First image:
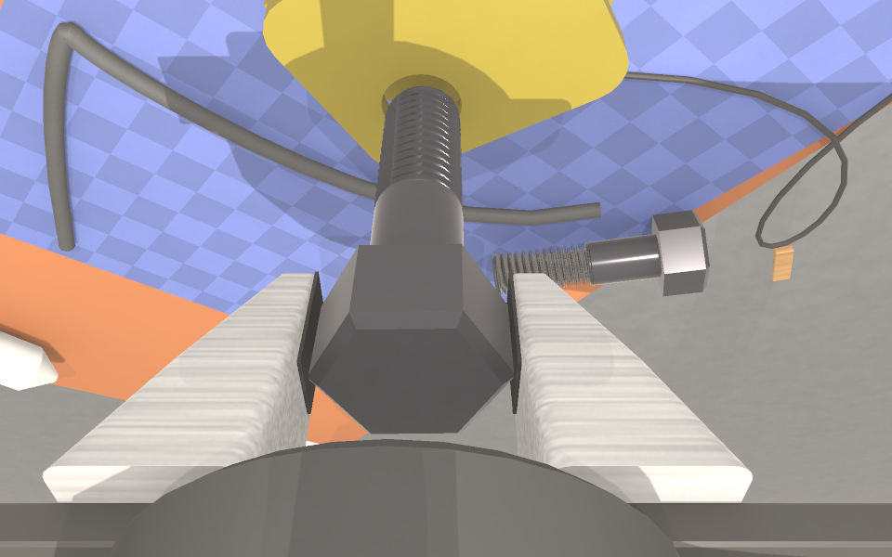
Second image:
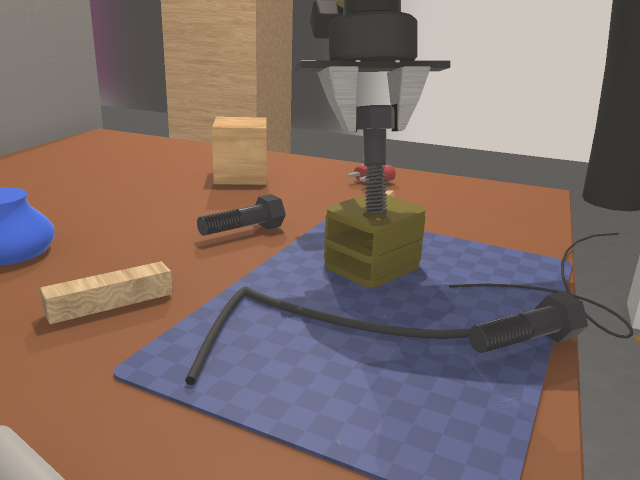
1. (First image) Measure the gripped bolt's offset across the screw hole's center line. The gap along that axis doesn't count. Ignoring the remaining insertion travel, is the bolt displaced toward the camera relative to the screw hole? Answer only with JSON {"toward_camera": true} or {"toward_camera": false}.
{"toward_camera": false}
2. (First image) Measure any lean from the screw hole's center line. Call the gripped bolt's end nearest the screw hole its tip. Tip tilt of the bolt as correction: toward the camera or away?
As correction, the tip should be tilted 15° toward the camera.
